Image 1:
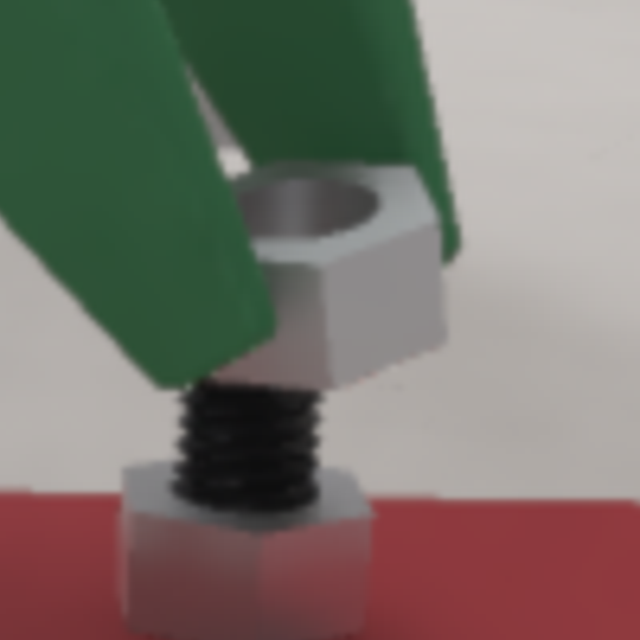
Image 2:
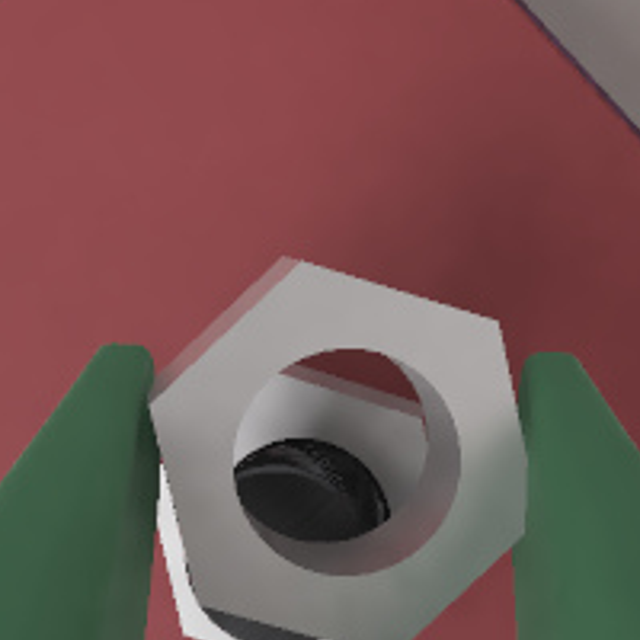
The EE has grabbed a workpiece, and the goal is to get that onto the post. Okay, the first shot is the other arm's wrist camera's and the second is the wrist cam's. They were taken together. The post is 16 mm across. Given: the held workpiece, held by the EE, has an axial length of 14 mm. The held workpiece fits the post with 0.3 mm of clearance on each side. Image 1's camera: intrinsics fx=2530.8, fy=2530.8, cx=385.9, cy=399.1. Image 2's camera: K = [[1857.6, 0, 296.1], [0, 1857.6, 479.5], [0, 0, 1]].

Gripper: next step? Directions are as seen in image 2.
Swing the workpiece's back end 13° left, pivoting on its leading end. Move the workpiece 4.3 mm left and 10.2 mm toward the bottom of the picture. Then push it straight on.
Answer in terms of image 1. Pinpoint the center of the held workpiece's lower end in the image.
x=311, y=332
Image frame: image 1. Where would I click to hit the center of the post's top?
x=254, y=338
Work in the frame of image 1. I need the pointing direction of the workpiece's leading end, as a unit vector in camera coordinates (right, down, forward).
[0.07, 0.90, 0.44]
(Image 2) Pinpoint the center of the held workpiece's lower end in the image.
x=324, y=440
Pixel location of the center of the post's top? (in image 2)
x=276, y=559
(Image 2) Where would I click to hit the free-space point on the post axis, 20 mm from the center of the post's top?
x=239, y=605
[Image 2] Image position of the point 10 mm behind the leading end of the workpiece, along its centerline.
x=341, y=456
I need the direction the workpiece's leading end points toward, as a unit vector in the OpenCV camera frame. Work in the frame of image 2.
[-0.11, -0.14, 0.98]
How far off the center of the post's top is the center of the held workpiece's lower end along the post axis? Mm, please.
3.4 mm
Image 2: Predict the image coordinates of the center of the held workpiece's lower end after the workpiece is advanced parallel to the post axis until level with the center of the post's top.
x=328, y=435
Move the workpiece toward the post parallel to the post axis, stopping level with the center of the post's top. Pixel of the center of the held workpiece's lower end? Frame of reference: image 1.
x=309, y=364
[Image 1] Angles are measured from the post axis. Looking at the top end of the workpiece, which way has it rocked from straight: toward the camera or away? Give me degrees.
Toward the camera, 10°
